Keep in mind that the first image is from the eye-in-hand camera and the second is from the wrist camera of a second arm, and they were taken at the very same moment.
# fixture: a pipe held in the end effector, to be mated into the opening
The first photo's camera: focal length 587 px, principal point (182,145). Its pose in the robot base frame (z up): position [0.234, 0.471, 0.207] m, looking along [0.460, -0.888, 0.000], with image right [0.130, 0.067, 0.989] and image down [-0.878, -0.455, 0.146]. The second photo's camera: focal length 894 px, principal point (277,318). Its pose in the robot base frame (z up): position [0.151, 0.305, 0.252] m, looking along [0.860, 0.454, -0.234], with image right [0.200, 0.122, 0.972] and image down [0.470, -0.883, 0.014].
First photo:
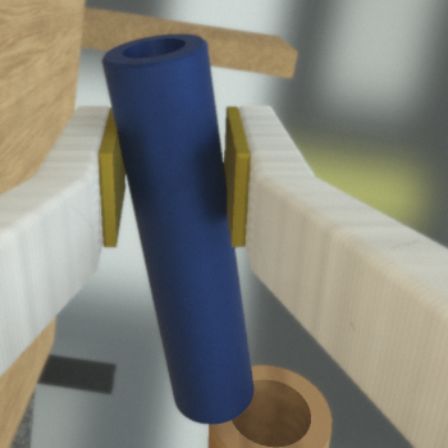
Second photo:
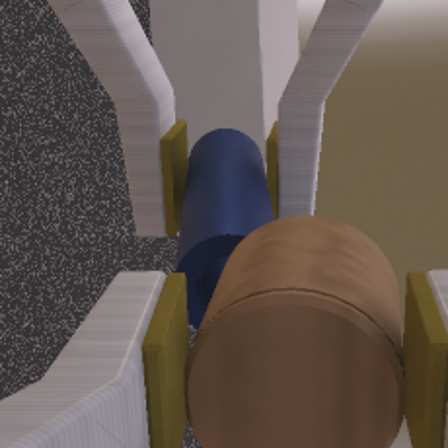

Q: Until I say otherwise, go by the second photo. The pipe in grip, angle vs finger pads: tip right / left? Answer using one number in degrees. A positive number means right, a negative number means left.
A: 9
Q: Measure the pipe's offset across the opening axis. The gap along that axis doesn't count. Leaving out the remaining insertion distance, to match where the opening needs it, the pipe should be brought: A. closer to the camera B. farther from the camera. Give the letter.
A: A
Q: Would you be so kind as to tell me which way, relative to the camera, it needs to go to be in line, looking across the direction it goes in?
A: Toward the camera
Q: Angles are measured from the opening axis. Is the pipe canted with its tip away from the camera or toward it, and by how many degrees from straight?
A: Tip toward the camera, 2°
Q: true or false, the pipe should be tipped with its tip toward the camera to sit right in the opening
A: false
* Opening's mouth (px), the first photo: (269,411)
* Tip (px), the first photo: (213,390)
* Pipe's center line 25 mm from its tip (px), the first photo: (193,275)
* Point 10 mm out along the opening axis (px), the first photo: (273,369)
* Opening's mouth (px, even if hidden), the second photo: (307,301)
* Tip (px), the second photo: (229,287)
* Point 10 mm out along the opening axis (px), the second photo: (312,271)
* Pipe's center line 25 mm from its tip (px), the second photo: (227,226)
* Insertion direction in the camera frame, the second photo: [-0.09, 0.41, -0.91]
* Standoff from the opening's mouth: 4.8 mm
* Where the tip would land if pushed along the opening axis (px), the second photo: (224,302)
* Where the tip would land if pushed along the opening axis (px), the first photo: (212,409)
